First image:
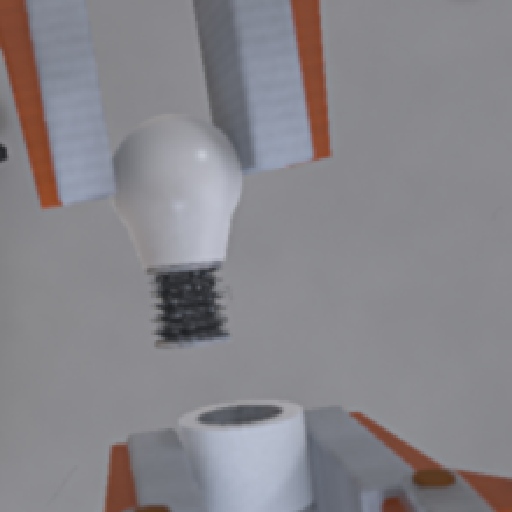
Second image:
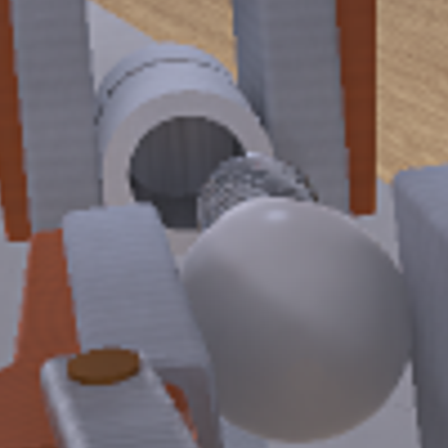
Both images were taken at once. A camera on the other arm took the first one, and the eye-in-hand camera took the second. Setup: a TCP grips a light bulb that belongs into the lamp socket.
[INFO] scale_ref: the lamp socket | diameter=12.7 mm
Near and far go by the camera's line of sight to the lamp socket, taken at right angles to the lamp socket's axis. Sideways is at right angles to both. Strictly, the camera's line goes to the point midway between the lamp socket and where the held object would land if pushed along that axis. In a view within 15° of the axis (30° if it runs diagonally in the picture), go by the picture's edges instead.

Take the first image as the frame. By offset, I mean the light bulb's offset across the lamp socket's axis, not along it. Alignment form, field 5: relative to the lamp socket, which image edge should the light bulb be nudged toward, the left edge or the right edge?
Right edge
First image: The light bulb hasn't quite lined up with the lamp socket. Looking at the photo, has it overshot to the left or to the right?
It has overshot to the left.
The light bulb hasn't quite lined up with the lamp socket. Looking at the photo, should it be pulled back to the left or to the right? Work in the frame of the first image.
It should be pulled back to the right.
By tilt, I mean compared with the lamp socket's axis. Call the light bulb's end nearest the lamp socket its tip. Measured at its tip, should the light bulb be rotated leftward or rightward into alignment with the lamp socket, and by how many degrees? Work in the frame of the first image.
Rightward, 2°
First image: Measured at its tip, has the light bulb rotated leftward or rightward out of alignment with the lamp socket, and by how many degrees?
Leftward, 2°
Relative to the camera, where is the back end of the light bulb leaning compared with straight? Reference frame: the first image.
Away from the camera
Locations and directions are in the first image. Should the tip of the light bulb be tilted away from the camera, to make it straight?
Yes
